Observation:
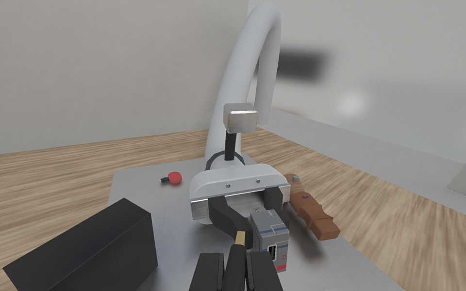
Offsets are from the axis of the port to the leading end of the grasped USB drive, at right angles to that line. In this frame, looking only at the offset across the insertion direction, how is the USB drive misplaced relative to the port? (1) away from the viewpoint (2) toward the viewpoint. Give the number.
2

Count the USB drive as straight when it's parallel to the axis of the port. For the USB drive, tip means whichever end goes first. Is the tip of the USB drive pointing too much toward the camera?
No

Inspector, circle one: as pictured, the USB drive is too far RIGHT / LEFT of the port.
Left

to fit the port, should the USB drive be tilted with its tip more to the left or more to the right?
left

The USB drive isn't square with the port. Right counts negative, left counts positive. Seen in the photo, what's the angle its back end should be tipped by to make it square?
-17°

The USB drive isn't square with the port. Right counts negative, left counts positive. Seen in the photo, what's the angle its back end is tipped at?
17°
